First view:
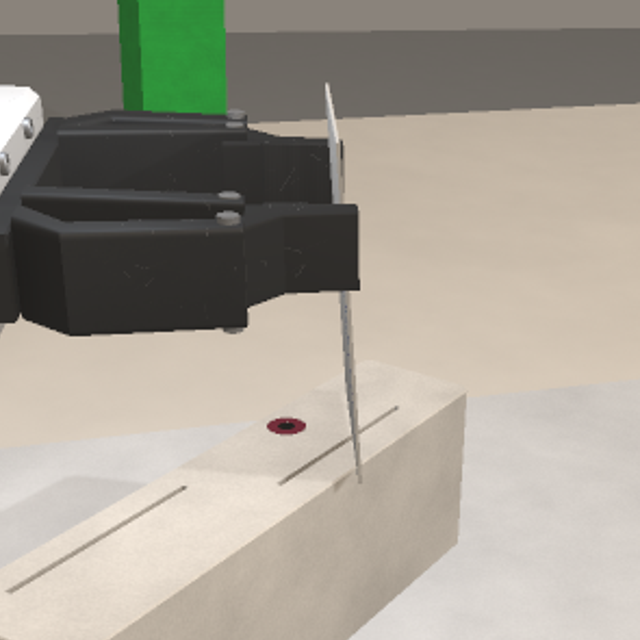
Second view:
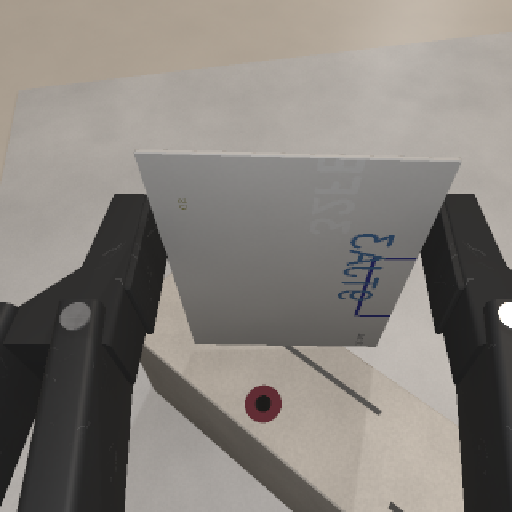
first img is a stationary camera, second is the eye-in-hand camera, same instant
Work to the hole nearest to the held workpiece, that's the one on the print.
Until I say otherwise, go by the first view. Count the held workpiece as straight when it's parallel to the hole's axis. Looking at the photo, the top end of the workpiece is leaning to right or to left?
left
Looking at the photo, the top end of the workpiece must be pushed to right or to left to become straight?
right
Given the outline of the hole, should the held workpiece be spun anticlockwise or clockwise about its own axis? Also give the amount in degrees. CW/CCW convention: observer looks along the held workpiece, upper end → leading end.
Clockwise, 37°
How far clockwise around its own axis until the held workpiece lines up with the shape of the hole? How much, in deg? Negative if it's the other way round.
37
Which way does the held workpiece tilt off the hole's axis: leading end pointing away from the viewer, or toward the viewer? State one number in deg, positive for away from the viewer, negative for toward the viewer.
1
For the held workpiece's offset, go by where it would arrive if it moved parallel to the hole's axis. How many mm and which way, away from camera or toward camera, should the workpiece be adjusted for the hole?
4.5 mm toward the camera.
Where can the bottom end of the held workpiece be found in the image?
(353, 433)
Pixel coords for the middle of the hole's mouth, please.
(342, 443)
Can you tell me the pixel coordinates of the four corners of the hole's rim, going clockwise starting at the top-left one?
(277, 482), (393, 407), (398, 408), (283, 484)
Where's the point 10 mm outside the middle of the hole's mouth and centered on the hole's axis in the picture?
(342, 408)
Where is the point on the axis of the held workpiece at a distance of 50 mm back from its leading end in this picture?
(341, 255)
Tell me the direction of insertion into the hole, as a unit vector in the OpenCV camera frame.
[-0.10, 0.90, 0.42]
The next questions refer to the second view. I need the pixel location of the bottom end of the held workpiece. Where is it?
(286, 344)
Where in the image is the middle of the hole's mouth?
(300, 355)
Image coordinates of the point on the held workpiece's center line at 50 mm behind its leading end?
(291, 262)
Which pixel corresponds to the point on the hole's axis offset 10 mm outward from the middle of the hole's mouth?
(301, 340)
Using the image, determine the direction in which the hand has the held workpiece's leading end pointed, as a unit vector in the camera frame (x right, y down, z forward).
[-0.04, 0.60, 0.80]
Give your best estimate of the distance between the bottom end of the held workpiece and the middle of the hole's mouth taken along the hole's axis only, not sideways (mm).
0.7 mm
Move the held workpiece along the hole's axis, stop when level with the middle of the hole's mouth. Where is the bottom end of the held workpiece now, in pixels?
(285, 345)
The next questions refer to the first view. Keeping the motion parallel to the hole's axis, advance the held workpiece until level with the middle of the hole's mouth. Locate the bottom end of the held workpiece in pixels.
(353, 435)
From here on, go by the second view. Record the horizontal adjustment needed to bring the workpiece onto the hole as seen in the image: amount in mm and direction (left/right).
4.5 mm right
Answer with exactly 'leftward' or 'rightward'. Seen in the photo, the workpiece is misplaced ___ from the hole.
leftward
